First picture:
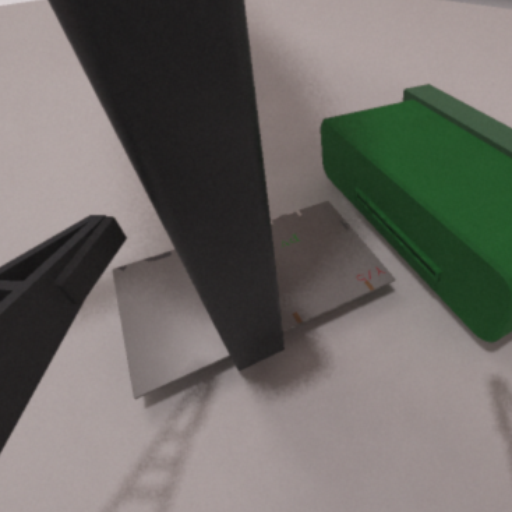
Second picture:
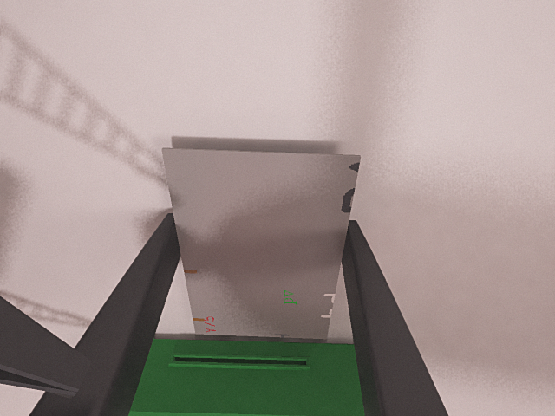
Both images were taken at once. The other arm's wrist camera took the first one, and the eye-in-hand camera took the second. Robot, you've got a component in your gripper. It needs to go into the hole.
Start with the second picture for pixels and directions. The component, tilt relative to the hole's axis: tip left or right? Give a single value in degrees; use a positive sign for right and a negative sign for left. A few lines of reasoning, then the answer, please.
Tip at (261, 335)
50 mm back along its center line: (261, 248)
If it were straight, that would be at (261, 248)
The difference has a component of 0.0 px right
At about 3.03 px/mm, that's 0.0 / 3.03 = 0.0 mm
Its rear end leans asin(0.0 / 50) = 0° that way
Final answer: 0
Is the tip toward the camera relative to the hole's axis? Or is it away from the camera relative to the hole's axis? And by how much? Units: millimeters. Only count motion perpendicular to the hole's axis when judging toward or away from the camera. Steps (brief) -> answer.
The second picture: tip at (261, 335), hole at (240, 360)
The first picture: tip at (358, 236), hole at (390, 230)
Let g be the gap along the axis, d the offset away from the second picture's camera, and s the offset to the right in the second picture
s ≈ 8.9 mm
In the second picture it looks 8.4 mm out along the axis: 0.5 g + 0.86 d - 0.05 s = 8.4
In the first picture it looks 13.1 mm out along the axis: 0.88 g + 0.31 d + 0.35 s = 13.1
Solving: g = 9.7 mm, d = 4.6 mm
Final answer: Away, 4.6 mm
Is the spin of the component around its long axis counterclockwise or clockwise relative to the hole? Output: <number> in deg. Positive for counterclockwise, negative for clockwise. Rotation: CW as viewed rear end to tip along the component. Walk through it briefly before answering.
Across its tip, its midline runs from (199, 333) to (323, 338)
Matched to the hole, that would run from (198, 334) to (323, 337)
So it's rolled about 1° clockwise
Final answer: -1
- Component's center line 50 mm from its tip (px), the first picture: (236, 282)
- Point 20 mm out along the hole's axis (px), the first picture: (346, 247)
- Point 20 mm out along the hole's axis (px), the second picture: (238, 332)
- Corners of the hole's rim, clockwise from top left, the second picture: (175, 356), (304, 359), (304, 364), (174, 360)
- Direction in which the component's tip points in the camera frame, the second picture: [-0.03, 0.79, 0.61]
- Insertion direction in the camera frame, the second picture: [-0.03, 0.79, 0.61]
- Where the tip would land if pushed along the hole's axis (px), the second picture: (261, 348)
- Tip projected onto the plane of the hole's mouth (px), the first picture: (378, 228)
